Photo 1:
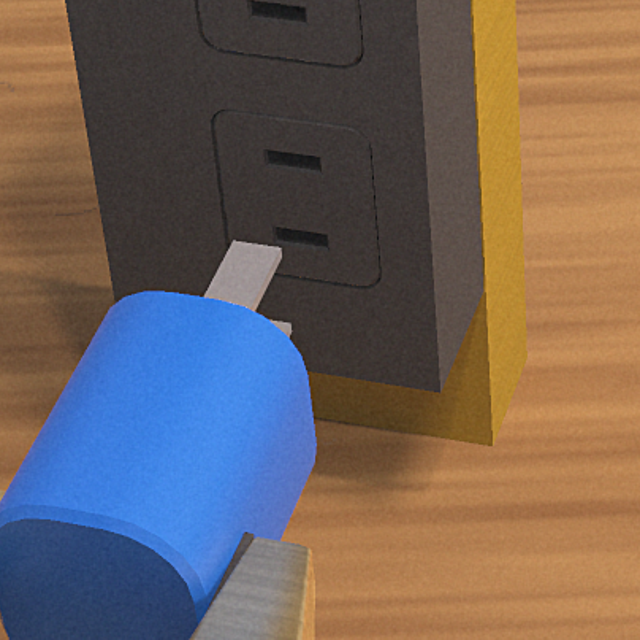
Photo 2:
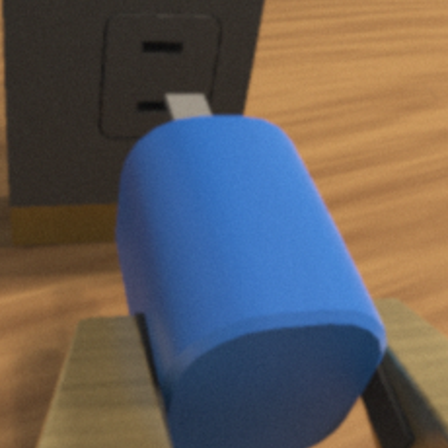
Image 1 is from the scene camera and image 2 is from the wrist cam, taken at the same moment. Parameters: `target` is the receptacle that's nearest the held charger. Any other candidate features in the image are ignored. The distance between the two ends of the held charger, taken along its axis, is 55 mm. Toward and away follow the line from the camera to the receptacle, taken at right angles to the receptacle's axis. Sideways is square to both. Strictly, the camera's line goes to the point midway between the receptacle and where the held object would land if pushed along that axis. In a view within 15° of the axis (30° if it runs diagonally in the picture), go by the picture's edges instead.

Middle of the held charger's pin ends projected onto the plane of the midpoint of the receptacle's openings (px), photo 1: [303, 210]
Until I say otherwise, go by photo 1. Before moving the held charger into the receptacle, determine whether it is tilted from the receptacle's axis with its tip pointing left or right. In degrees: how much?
Left, 1°
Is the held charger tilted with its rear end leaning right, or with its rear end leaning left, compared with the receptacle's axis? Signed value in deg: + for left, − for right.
-1
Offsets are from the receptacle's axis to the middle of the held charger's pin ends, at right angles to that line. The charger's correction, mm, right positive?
-1.4 mm
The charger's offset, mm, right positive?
1.4 mm
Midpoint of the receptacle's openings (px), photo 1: [296, 201]
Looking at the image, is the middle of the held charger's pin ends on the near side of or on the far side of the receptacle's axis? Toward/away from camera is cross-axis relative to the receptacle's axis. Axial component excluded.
Far side
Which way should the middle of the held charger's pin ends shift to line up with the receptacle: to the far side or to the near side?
Near side
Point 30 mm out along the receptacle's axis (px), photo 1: [216, 349]
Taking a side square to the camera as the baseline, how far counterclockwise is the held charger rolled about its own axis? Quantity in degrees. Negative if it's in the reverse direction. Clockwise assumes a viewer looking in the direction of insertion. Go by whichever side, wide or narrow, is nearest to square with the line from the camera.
25
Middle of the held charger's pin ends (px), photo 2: [179, 128]
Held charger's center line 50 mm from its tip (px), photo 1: [115, 580]
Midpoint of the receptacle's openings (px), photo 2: [158, 78]
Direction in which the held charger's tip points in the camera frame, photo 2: [-0.13, -0.70, 0.70]
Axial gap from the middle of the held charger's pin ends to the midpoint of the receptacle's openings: 15.6 mm
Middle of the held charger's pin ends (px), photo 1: [263, 284]
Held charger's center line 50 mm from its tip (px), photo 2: [257, 369]
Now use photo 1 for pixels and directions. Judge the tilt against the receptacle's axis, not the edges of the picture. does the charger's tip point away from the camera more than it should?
no
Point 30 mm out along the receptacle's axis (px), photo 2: [193, 171]
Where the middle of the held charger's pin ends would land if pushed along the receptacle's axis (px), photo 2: [162, 85]
